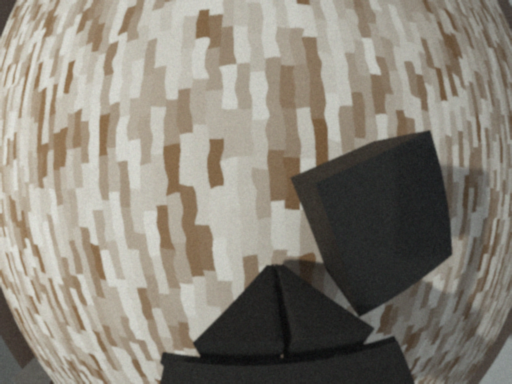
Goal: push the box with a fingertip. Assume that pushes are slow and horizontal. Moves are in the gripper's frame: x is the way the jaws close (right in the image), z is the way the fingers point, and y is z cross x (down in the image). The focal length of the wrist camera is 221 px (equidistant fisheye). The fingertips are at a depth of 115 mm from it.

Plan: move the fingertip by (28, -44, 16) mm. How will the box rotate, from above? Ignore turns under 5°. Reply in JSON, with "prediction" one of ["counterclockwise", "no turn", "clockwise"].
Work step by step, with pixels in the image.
The push goes from (274, 272) to (326, 185).
In the image, it goes mostly up.
The center of mass is at (373, 215). Projected to the push's height, it's at (360, 209).
The push's line passes left of the center of mass.
Pushing up, left of the center of mass, turns it clockwise.
Answer: {"prediction": "clockwise"}
